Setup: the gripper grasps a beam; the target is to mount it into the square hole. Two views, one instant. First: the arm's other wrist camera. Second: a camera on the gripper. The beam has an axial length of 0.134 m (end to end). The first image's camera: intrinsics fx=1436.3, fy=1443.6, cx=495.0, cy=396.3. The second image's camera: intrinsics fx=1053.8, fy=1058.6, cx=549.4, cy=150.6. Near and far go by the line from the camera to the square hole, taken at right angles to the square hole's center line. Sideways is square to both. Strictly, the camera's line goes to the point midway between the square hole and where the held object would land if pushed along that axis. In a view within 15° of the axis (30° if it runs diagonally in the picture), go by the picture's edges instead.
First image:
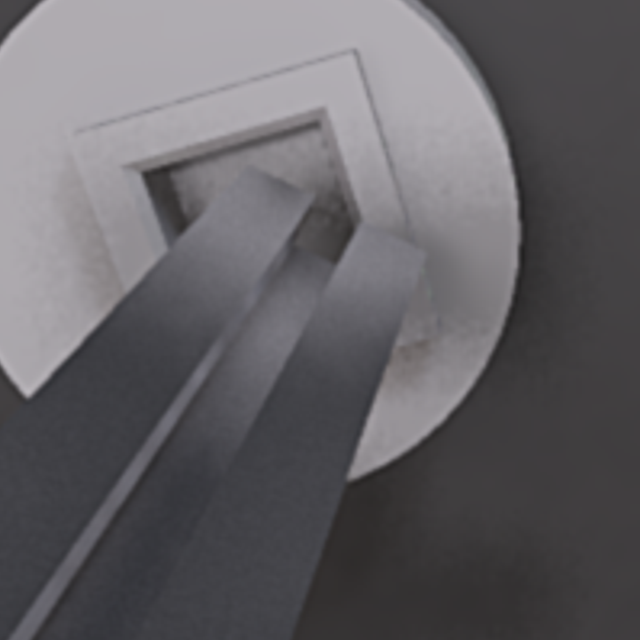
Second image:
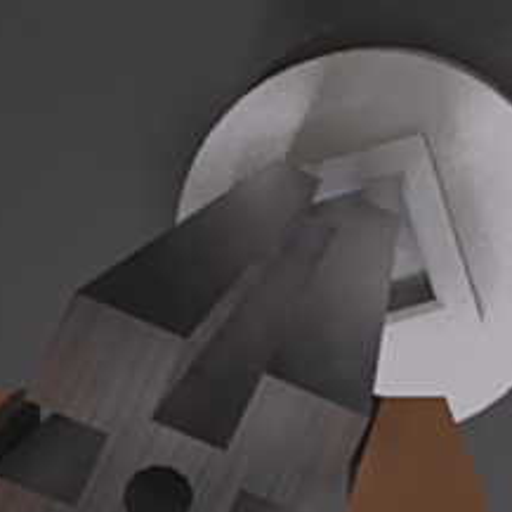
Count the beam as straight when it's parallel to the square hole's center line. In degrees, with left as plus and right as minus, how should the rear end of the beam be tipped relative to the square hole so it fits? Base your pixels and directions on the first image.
-2°

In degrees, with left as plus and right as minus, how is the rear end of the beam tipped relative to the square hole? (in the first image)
+2°

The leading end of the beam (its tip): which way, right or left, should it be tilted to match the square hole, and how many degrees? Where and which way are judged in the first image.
Left, 2°

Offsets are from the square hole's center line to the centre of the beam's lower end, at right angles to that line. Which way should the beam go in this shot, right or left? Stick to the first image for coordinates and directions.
It should go left.

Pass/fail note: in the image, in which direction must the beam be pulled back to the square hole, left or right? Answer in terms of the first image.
Left

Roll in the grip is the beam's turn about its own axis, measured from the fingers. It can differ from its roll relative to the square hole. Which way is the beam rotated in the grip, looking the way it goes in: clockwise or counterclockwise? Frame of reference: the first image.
clockwise

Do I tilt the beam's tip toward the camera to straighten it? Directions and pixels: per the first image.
No.

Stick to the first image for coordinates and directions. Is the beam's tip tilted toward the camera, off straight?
Yes.

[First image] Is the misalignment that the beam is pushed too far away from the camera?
Yes

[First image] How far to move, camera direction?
1 mm toward the camera.
